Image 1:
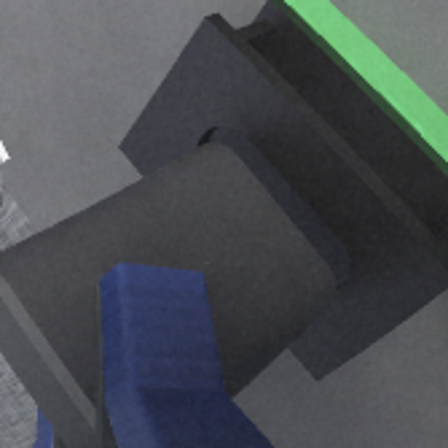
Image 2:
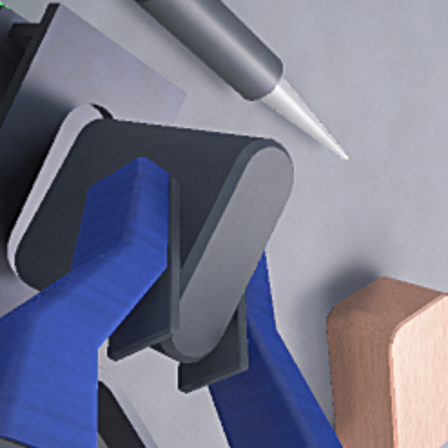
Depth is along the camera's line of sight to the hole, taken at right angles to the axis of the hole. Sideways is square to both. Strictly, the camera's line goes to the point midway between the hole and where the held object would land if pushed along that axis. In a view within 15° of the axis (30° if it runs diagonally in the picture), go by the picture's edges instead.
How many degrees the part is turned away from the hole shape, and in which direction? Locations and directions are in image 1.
4° clockwise
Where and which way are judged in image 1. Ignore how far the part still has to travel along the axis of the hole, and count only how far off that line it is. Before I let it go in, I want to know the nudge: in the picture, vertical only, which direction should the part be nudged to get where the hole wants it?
Up
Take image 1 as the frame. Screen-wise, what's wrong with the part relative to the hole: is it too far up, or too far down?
It's too far down on the screen.
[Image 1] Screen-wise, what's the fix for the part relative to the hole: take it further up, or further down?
Take it further up on the screen.
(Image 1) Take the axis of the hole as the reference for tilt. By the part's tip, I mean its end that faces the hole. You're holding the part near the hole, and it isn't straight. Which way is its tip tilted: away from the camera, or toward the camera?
toward
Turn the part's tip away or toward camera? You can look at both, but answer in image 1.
away
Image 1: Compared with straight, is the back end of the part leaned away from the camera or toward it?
Away from the camera
